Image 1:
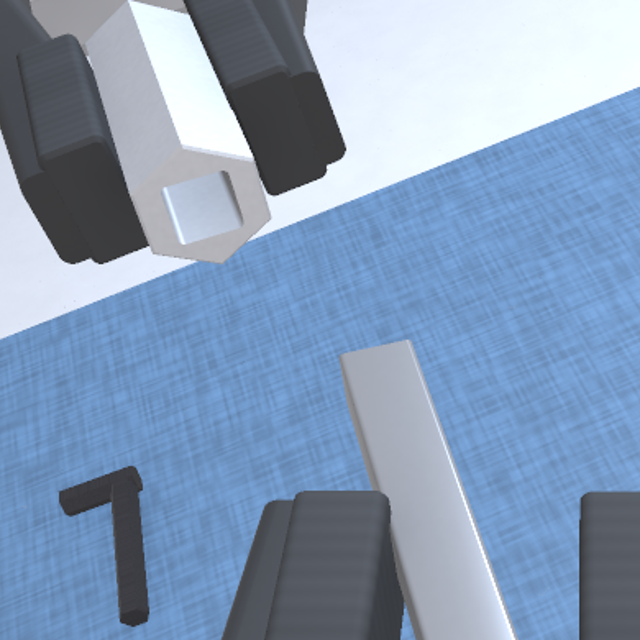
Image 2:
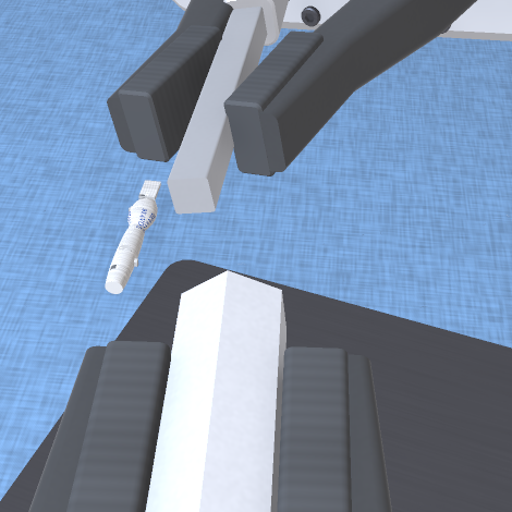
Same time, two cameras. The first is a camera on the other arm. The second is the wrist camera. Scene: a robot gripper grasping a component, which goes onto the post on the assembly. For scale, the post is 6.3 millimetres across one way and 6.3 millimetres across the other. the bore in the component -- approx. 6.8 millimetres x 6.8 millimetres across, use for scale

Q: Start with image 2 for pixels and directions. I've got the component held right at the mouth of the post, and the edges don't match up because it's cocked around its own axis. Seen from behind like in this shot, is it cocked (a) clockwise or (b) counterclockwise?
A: a

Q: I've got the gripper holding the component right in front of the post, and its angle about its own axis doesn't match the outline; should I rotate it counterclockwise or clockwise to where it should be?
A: Rotate it 4° counterclockwise.

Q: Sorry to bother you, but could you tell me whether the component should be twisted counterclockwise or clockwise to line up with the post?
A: Counterclockwise

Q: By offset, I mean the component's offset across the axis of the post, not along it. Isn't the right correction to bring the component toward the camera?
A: No

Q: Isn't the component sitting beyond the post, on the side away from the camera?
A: No

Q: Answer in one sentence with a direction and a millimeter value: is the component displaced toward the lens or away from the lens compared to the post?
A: It is displaced 6 mm toward the lens.

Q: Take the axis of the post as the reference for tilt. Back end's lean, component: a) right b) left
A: a

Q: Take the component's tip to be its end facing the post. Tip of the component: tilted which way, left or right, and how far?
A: 5° to the left

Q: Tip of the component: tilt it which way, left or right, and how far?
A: 5° to the right

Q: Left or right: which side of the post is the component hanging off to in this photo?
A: right
